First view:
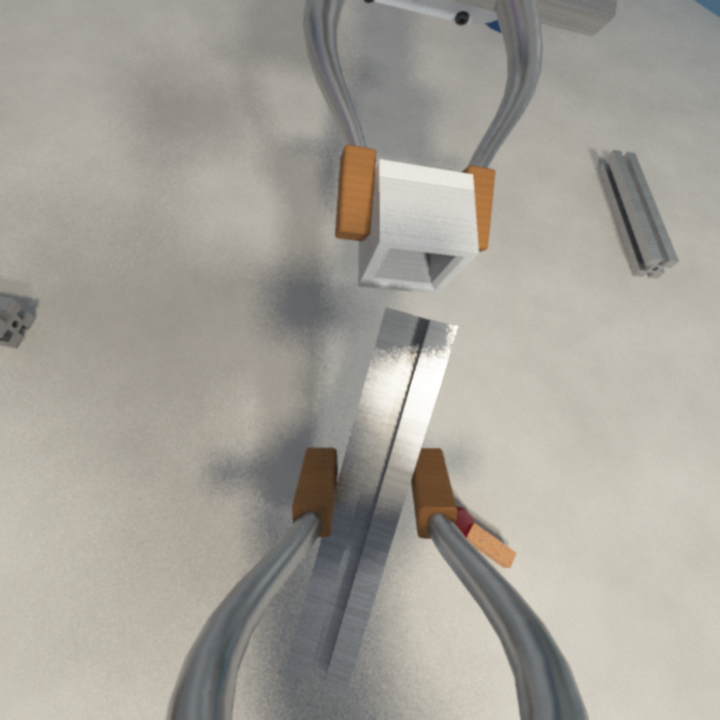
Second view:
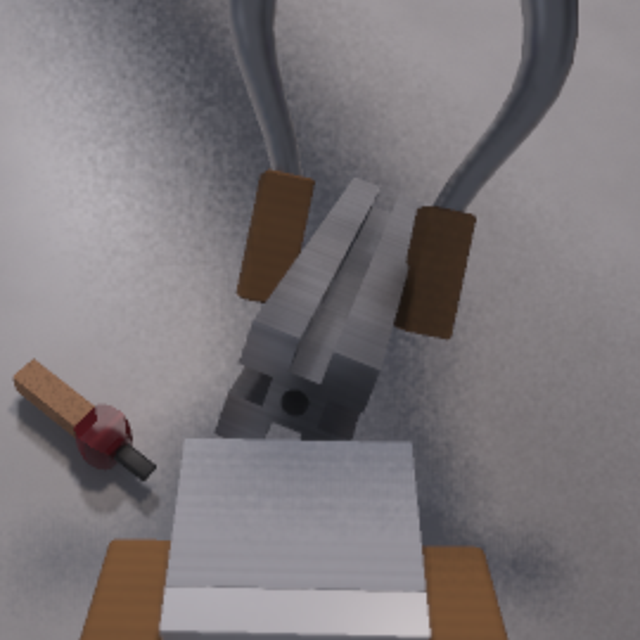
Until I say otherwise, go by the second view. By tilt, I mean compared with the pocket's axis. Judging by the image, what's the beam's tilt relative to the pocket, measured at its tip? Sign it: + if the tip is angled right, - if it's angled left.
-10°

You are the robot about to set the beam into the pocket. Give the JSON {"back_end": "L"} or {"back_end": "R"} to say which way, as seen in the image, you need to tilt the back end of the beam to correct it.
{"back_end": "L"}

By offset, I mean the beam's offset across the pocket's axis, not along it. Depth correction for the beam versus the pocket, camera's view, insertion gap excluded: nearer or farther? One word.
farther

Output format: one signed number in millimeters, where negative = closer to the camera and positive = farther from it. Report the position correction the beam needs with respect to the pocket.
3

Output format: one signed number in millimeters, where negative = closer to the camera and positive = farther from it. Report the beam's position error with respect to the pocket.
-3

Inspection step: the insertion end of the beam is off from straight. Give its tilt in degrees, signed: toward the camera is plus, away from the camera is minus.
24°
